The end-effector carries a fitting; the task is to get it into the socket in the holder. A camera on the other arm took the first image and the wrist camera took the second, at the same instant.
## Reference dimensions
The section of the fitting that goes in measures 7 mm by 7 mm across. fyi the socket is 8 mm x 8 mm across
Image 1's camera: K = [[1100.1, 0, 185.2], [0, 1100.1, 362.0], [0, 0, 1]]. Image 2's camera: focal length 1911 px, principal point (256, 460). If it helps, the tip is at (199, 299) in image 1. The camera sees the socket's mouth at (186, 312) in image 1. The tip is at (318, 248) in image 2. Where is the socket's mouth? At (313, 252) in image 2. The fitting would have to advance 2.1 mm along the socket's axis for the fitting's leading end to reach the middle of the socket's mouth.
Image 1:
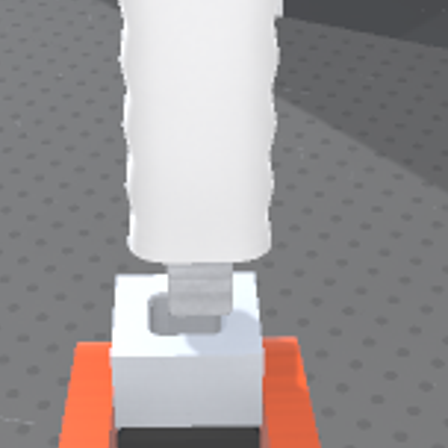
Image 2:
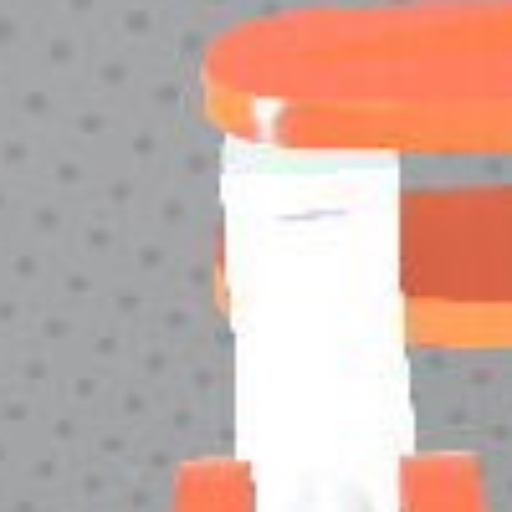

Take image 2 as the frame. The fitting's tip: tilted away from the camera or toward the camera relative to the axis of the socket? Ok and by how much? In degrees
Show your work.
Tip at (318, 248)
30 mm back along its center line: (324, 421)
If it were straight, that would be at (326, 423)
The difference has a component of 2.1 px toward the camera
At about 10.51 px/mm, that's 2.1 / 10.51 = 0.2 mm
Its tail end leans asin(0.2 / 30) = 0° that way
So: 0°
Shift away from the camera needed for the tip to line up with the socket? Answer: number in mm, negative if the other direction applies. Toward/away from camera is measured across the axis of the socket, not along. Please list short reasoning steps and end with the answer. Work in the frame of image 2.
Image 2: tip at (318, 248), socket at (313, 252)
Image 1: tip at (199, 299), socket at (186, 312)
Let g be the gap along the axis, d the offset away from image 2's camera, and s the offset to the right in image 2
s ≈ 0.5 mm
In image 2 it looks -0.4 mm out along the axis: 0.47 g + 0.88 d = -0.4
In image 1 it looks 1.5 mm out along the axis: 0.83 g - 0.56 s = 1.5
Solving: g = 2.1 mm, d = -1.6 mm
So: 1.6
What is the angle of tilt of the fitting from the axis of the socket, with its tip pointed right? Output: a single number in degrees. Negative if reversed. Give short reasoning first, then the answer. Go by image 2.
Tip at (318, 248)
30 mm back along its center line: (324, 421)
If it were straight, that would be at (326, 423)
The difference has a component of 1.9 px left
At about 12.53 px/mm, that's 1.9 / 12.53 = 0.2 mm
Its tail end leans asin(0.2 / 30) = 0° that way
So: 0
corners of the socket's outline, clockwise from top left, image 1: (151, 294), (220, 292), (223, 332), (150, 333)
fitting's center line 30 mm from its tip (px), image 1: (198, 32)
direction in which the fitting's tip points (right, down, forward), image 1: [0.01, 0.81, 0.59]
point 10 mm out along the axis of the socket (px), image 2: (315, 304)
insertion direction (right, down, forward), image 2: [0.01, -0.56, 0.83]
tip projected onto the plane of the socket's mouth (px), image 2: (318, 237)
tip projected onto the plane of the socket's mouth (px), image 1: (200, 314)
